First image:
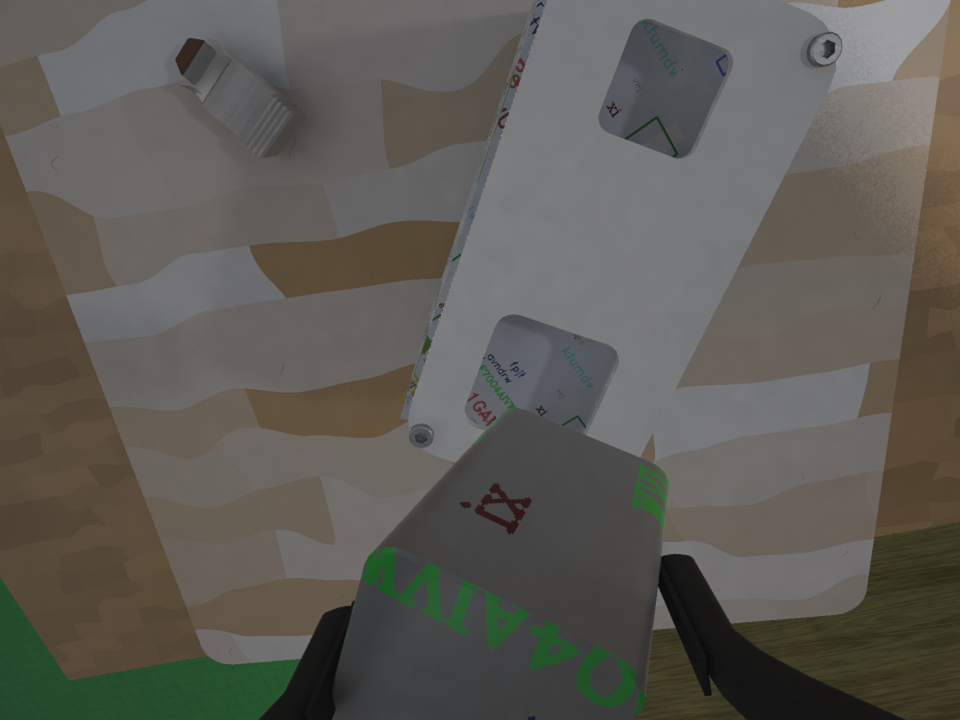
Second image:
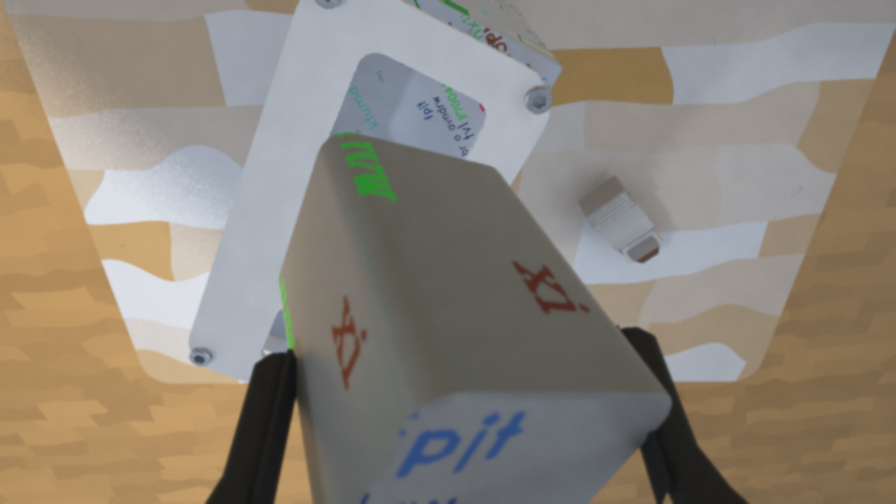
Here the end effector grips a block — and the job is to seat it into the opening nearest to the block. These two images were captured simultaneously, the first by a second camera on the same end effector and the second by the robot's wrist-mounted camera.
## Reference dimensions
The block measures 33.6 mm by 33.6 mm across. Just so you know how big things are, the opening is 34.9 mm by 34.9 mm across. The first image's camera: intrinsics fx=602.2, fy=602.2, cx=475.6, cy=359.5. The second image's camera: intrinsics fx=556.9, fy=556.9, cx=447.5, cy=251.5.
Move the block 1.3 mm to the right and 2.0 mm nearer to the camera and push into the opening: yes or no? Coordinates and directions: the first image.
No. Tilt the block's rear end 17 deg to the right and 10 deg further from the camera, pivoting on its leading end. Twist it 4 deg clockwise, as seen from its rear end. Then make that move, and slide it straight in.
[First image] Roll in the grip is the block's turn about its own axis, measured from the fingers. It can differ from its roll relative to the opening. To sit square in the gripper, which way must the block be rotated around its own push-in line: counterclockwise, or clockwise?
It must be rotated counterclockwise, by 29 degrees.
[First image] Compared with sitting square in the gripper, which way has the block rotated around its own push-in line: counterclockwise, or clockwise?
It has rotated clockwise, by 29 degrees.
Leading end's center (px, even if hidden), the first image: (558, 509)
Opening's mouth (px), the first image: (540, 387)
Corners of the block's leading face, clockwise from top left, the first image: (504, 403), (673, 473), (609, 612), (460, 540)
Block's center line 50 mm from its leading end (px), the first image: (465, 710)
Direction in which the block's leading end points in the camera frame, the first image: [0.34, -0.25, 0.91]
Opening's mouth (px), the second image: (402, 139)
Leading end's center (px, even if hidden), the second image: (391, 231)
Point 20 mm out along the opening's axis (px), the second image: (397, 169)
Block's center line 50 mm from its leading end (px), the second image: (500, 491)
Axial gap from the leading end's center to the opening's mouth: 52.4 mm
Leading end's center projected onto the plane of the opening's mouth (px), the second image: (406, 131)
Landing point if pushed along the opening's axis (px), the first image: (536, 394)
